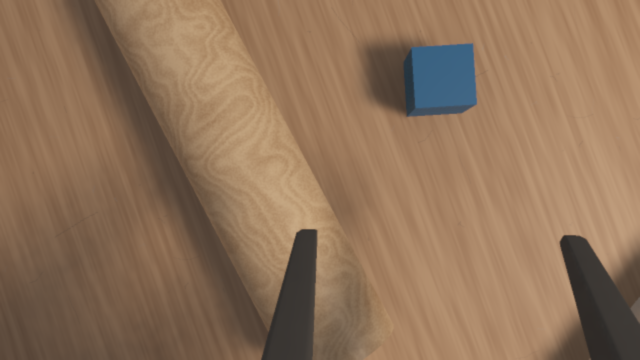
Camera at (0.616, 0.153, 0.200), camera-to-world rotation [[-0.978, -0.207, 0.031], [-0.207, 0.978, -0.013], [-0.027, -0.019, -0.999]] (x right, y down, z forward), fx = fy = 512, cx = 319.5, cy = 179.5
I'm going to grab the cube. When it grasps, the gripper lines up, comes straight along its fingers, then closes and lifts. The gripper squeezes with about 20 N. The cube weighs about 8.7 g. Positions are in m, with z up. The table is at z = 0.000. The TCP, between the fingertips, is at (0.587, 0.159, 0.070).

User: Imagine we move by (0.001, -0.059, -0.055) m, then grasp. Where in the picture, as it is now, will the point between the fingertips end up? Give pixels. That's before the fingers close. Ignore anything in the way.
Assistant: (437, 61)

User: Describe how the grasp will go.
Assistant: It's held firmly, and lifts cleanly.

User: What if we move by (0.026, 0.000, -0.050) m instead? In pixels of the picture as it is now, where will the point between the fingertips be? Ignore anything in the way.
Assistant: (336, 207)

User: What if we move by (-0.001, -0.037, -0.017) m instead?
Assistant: (456, 106)

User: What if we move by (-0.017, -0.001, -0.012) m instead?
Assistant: (490, 239)

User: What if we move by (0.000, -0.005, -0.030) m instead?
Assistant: (422, 212)

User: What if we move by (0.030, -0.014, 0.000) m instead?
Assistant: (331, 156)

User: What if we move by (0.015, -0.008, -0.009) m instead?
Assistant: (383, 191)

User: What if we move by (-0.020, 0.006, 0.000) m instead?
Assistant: (514, 276)
